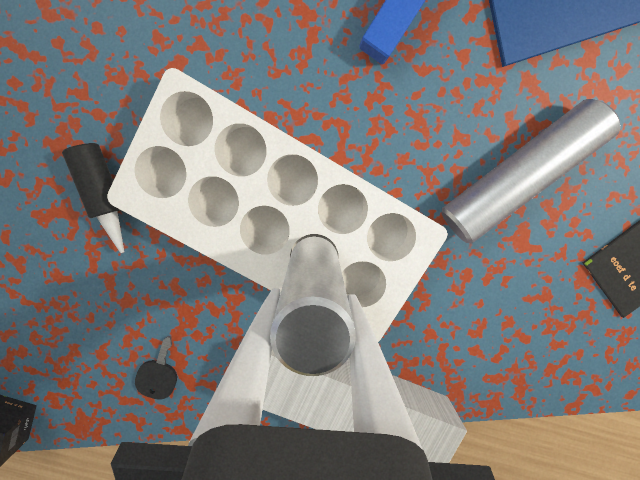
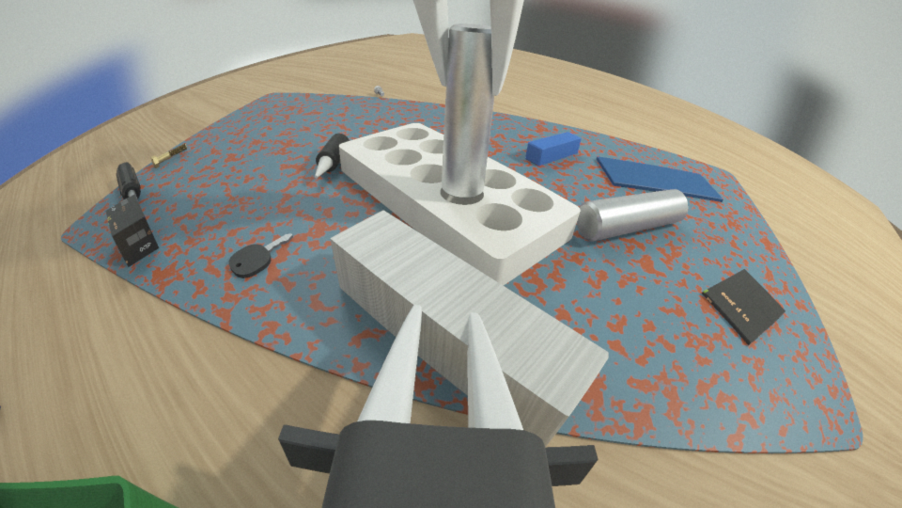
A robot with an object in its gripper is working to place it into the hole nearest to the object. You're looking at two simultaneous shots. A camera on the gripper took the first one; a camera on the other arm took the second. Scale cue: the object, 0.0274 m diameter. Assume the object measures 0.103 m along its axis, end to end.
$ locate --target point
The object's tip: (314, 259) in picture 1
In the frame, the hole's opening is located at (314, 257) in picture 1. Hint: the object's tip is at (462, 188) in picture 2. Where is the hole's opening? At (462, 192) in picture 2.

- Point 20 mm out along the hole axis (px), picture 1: (314, 267)
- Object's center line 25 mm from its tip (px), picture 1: (314, 271)
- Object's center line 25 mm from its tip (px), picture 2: (465, 153)
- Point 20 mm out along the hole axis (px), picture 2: (464, 165)
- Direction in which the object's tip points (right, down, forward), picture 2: [-0.05, 0.76, 0.65]
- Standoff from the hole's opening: 3 mm
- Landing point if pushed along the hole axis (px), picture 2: (462, 192)
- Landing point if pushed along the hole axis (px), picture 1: (314, 257)
